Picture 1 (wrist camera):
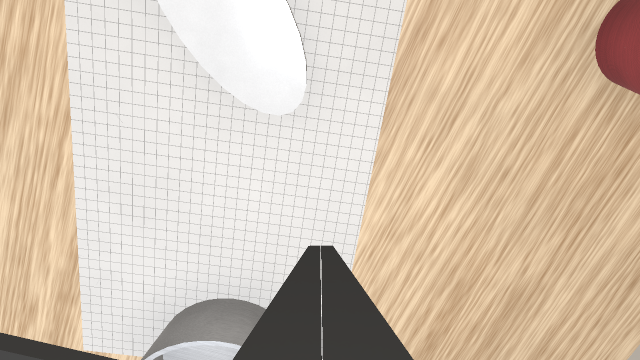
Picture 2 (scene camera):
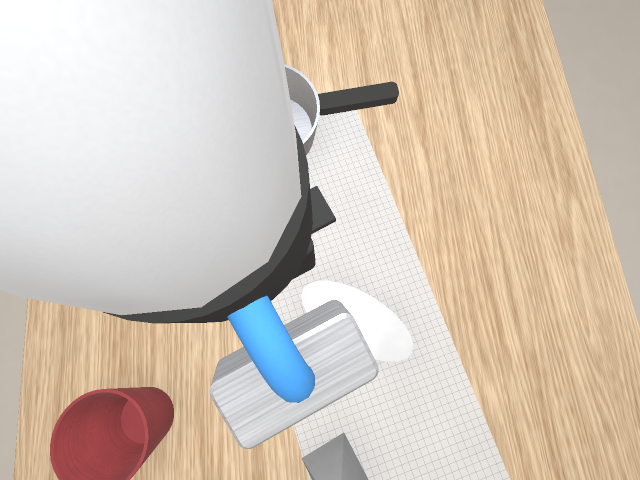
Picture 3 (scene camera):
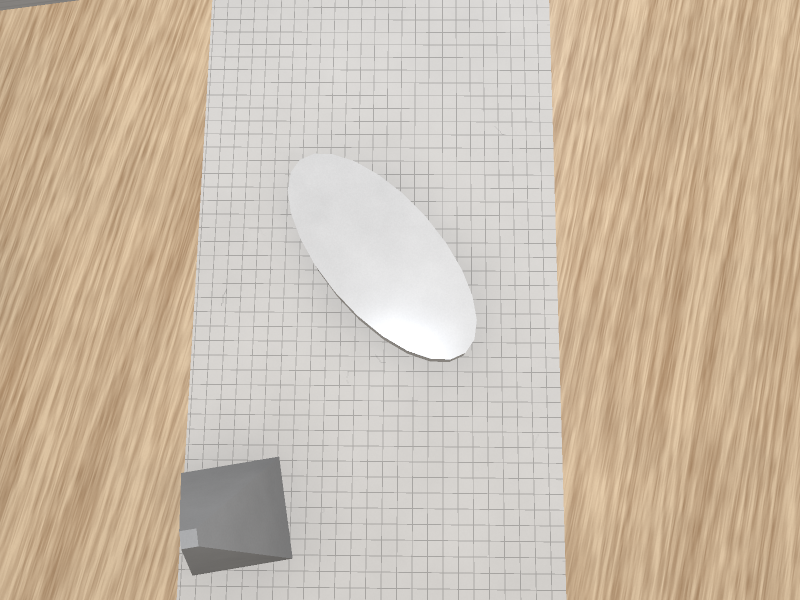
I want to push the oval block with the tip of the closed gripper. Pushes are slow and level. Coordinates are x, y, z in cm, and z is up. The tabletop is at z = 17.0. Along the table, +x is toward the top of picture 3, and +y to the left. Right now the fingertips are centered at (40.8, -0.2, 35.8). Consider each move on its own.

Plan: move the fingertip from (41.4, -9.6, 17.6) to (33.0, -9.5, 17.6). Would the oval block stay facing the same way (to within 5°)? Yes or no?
No

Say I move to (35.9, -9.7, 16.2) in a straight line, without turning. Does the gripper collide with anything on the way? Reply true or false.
true

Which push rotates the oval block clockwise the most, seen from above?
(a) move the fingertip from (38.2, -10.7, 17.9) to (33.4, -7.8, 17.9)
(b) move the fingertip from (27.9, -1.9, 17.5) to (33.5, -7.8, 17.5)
(a)

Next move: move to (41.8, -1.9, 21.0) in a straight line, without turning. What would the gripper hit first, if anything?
Nothing

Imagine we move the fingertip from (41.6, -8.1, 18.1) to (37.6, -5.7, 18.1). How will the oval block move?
It slides, and turns counterclockwise by about 15° (seen from above).

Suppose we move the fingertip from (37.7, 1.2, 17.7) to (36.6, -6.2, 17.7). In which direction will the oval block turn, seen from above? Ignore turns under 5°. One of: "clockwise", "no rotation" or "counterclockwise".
clockwise

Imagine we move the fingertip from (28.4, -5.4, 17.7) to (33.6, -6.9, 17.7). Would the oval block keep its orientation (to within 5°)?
No.

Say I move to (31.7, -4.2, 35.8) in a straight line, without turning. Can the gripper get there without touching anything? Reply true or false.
true

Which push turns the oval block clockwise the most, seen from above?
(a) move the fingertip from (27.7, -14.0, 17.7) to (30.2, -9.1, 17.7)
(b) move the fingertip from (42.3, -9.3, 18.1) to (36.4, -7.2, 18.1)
(a)
